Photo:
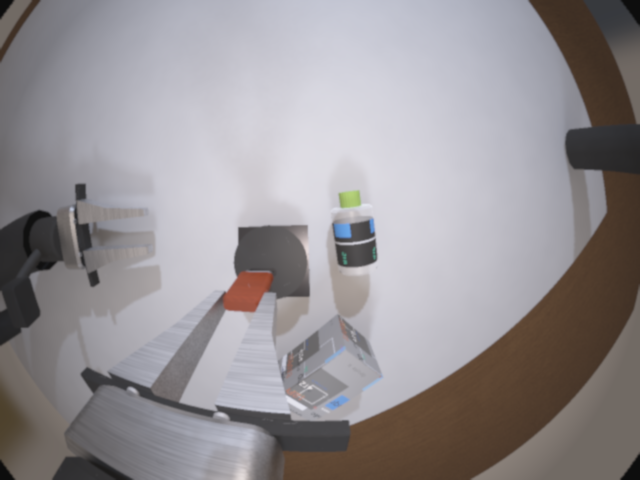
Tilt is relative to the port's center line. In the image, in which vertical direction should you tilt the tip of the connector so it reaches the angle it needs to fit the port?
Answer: Down

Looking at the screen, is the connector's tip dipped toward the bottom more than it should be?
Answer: No

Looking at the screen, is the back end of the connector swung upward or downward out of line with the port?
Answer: downward

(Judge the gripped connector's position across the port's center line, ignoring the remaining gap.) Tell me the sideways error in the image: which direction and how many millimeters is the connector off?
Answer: Left, 1 mm

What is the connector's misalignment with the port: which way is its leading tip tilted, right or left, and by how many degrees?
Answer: Right, 2 degrees

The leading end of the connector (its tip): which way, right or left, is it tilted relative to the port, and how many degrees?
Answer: Right, 2°
